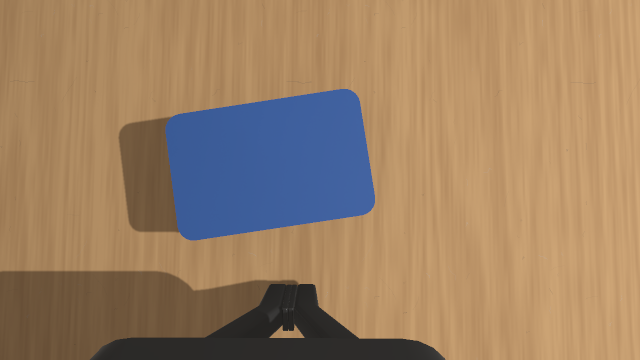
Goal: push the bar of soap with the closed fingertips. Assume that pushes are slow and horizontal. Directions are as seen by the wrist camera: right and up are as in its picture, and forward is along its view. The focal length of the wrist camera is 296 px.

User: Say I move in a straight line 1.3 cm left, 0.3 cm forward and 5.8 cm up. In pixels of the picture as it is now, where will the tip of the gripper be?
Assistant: [268, 181]

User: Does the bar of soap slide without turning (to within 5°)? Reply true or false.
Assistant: false

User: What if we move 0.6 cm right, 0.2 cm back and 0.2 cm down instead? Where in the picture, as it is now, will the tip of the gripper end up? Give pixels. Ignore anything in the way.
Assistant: [304, 298]
